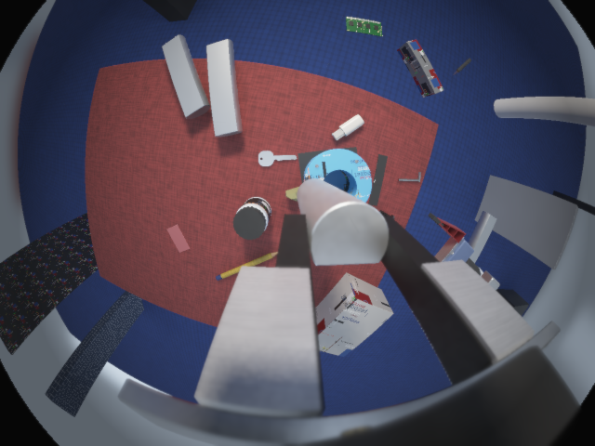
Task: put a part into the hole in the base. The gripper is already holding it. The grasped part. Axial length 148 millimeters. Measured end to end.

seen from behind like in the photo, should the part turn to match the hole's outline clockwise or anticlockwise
anticlockwise

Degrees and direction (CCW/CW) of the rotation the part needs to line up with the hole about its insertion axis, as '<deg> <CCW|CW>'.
10 CCW

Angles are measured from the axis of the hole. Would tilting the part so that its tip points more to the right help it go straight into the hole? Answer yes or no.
yes

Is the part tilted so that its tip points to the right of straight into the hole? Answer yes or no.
no

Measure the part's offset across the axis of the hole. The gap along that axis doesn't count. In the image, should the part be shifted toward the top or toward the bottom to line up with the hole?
Toward the top

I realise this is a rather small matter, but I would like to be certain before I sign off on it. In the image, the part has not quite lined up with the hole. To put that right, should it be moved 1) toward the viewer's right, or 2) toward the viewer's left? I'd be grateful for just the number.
1
